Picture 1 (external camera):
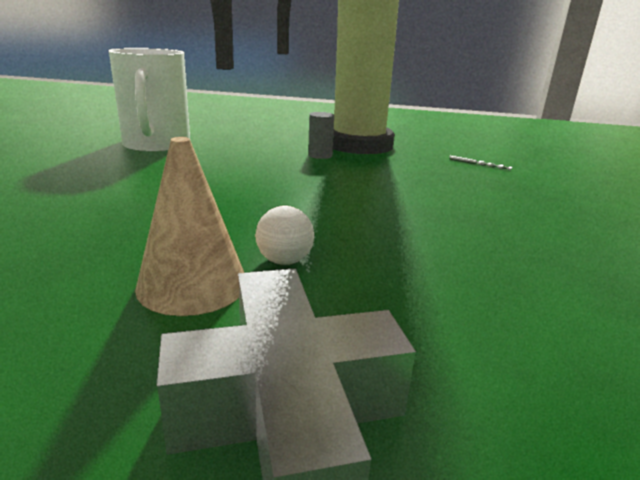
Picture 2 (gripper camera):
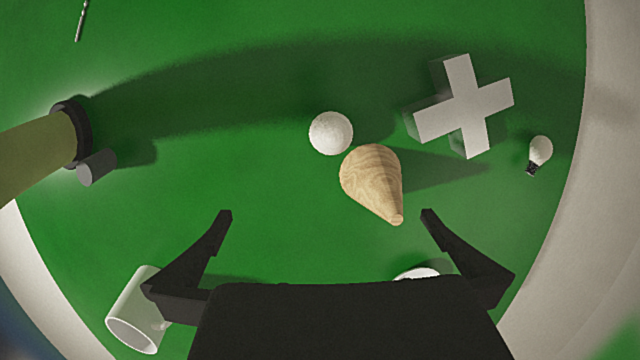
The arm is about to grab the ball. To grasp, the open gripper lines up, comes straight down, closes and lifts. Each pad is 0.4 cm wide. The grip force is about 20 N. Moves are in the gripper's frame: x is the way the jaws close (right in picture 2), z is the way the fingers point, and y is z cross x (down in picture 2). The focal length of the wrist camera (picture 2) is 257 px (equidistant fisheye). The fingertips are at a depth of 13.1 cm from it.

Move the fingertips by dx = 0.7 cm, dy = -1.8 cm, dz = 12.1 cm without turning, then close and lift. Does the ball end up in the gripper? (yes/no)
yes
